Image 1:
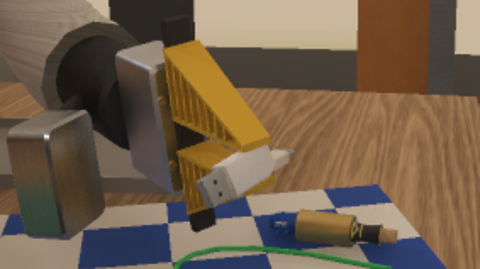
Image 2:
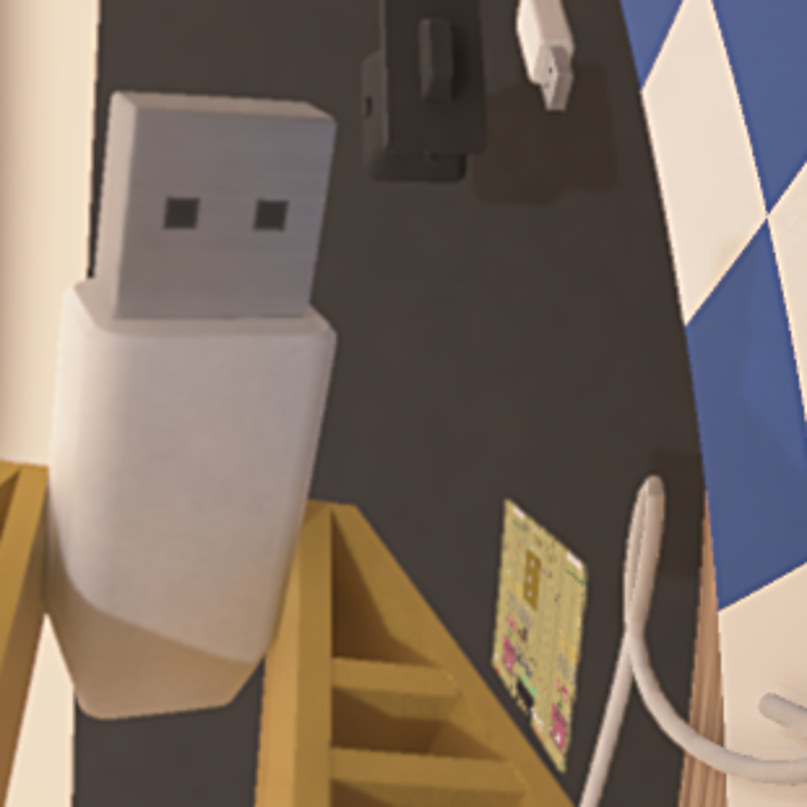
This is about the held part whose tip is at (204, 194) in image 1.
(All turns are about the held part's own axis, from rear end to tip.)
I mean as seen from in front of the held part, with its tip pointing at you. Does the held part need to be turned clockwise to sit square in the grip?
yes
